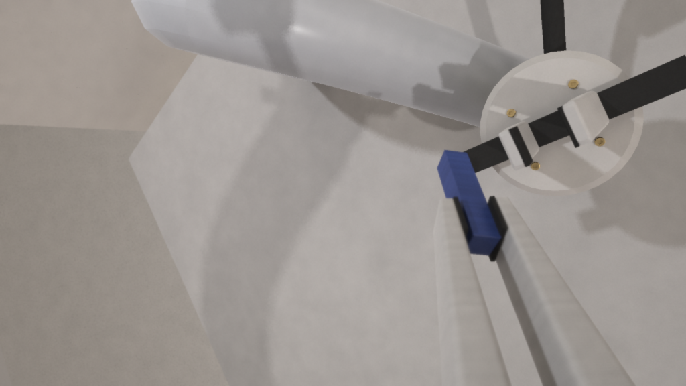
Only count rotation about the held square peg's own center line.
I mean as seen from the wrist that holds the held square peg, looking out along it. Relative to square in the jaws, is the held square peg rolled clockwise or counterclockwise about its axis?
clockwise
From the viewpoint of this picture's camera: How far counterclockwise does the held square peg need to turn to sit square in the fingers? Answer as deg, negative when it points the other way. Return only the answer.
11
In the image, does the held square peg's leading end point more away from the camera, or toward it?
away
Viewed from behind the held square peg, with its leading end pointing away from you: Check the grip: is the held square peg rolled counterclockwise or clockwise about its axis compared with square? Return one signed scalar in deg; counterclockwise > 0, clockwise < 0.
-11
